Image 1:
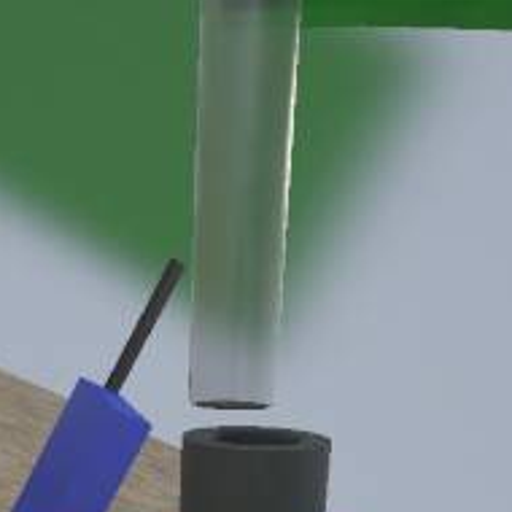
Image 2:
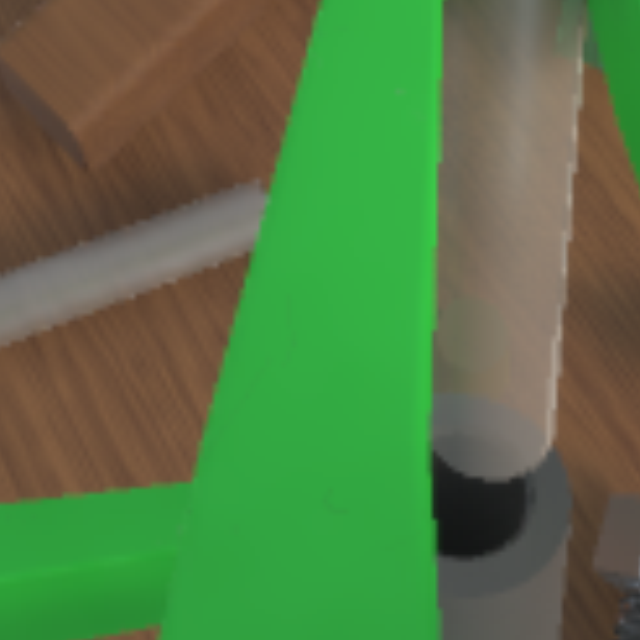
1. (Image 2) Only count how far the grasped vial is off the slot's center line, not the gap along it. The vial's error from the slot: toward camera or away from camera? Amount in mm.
Away from camera, 5.9 mm.

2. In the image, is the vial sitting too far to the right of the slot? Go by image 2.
Yes
